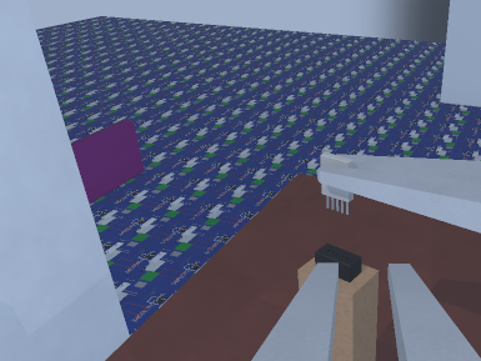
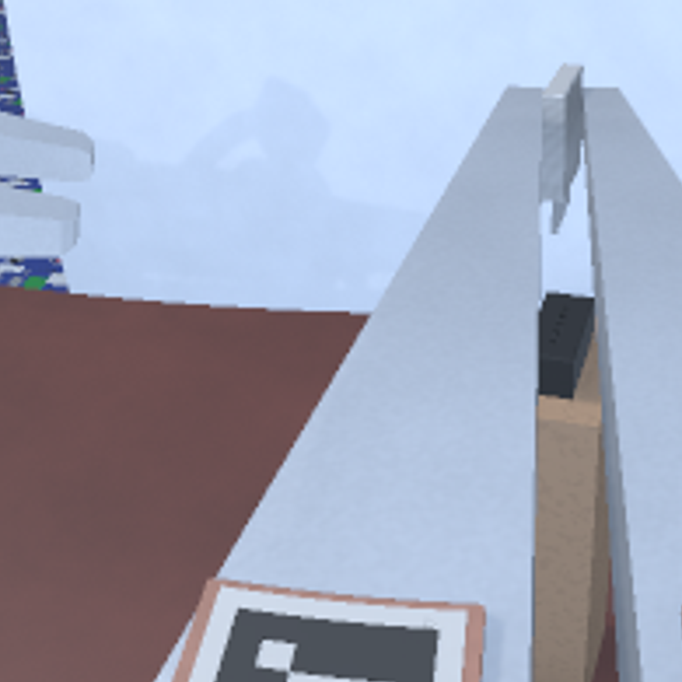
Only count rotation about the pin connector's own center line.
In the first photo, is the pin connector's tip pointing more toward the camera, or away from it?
Away
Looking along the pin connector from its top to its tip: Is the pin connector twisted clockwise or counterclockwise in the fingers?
Clockwise
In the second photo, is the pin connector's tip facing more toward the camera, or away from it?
Away
